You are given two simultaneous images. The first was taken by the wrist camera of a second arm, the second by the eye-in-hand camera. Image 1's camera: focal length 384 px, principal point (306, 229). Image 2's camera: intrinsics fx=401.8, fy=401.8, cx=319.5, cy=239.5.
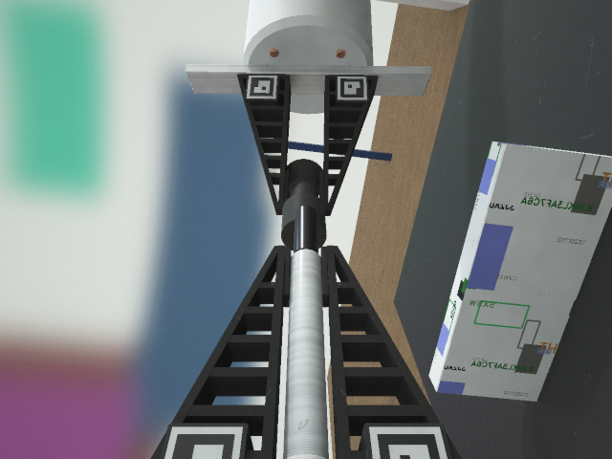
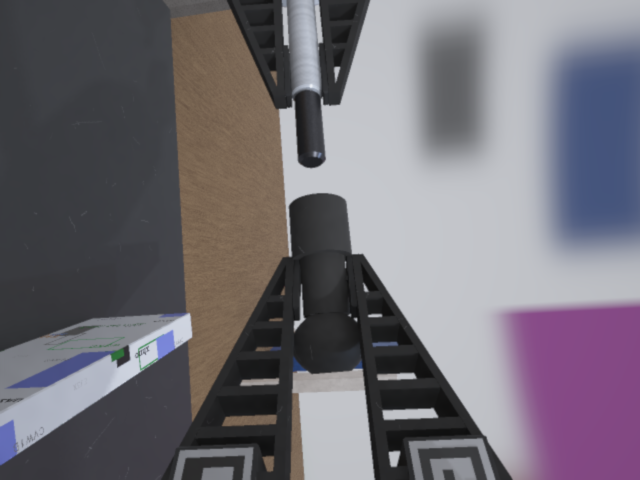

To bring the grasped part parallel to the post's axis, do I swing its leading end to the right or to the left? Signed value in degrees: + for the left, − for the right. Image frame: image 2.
-0.5
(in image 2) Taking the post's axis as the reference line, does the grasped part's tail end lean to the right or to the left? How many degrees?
0.5° right
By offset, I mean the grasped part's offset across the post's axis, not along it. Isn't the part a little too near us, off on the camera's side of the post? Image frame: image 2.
No
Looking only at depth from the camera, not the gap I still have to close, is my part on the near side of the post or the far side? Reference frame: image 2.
It's on the far side.
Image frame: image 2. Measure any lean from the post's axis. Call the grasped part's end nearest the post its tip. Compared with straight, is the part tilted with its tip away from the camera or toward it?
It's tilted with its tip toward the camera.
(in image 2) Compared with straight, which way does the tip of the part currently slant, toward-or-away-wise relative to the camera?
Toward the camera
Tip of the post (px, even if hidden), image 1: (306, 212)
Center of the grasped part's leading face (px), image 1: (303, 236)
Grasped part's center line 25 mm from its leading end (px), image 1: (303, 203)
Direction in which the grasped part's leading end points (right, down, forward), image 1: [0.01, 0.63, -0.78]
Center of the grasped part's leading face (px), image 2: (317, 205)
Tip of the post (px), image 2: (312, 162)
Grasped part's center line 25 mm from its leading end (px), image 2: (323, 277)
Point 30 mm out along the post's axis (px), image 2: (318, 256)
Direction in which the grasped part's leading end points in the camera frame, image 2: [-0.08, -0.95, 0.32]
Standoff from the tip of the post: 5.7 mm
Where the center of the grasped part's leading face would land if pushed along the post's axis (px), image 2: (316, 190)
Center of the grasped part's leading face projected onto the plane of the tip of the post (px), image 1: (303, 245)
